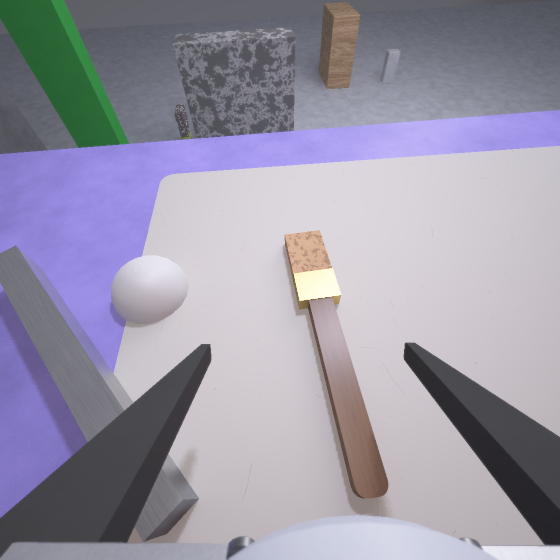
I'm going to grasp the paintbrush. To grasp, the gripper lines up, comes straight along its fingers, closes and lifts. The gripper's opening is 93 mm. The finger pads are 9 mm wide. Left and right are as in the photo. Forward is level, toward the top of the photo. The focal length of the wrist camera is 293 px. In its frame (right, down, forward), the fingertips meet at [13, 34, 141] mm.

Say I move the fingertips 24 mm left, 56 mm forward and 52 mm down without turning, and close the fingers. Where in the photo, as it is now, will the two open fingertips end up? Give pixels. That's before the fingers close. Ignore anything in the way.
[204, 306] and [329, 305]

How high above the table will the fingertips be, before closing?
13 mm

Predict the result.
A finger hits the paintbrush on the way in.

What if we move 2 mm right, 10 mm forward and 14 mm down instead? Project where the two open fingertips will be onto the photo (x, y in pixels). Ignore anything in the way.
[223, 342] and [395, 341]

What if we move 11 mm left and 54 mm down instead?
[212, 384] and [359, 384]

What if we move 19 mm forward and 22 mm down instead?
[223, 335] and [383, 334]

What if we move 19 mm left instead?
[171, 351] and [363, 350]
